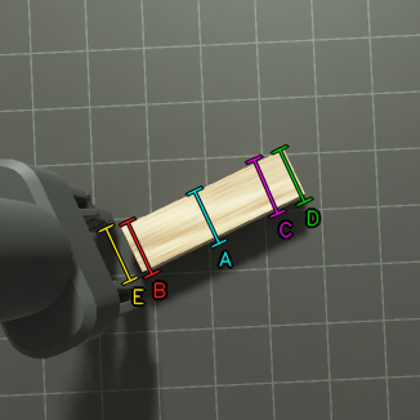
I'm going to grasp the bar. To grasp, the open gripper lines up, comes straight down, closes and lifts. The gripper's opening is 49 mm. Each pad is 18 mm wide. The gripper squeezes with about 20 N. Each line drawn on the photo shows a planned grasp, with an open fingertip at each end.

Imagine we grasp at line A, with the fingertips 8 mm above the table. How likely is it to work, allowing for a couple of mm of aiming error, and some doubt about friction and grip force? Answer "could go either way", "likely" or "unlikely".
likely
